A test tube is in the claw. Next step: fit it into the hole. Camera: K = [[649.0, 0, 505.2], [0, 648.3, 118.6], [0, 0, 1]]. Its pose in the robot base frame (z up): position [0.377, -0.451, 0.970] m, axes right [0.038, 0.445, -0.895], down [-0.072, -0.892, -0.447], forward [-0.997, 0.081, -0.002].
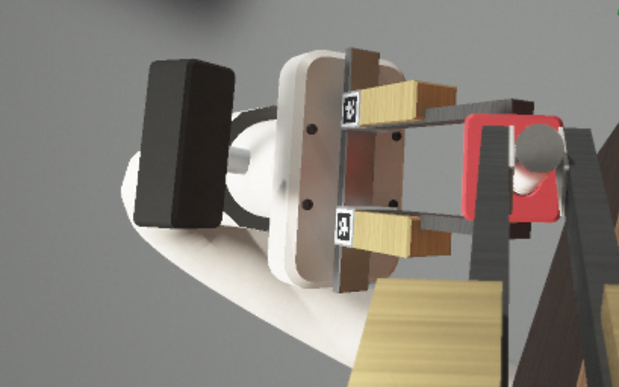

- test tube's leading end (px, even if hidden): (523, 179)
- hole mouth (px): (523, 178)
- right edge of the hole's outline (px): (540, 178)
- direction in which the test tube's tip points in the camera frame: [-0.01, 0.17, 0.99]
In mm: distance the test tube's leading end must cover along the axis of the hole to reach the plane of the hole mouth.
Can't tell exactly from nearly end-on: about 3 to 25 mm. A look from the side would settle it.
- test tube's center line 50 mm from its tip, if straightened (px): (525, 176)
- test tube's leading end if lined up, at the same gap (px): (523, 177)
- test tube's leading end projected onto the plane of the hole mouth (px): (523, 179)
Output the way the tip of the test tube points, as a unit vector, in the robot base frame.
[-0.99, -0.08, -0.07]
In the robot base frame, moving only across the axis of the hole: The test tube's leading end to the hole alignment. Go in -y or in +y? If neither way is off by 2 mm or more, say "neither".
neither
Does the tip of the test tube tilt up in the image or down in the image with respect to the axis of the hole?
down
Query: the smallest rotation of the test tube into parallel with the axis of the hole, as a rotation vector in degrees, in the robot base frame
[0, 0, -4]
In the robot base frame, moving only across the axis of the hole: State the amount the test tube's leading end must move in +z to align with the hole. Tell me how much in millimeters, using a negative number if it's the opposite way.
0.1
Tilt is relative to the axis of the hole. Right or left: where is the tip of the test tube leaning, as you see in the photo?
left
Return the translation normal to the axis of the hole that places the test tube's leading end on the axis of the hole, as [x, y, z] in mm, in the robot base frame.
[0.0, 0.3, 0.1]
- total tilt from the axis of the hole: 4°
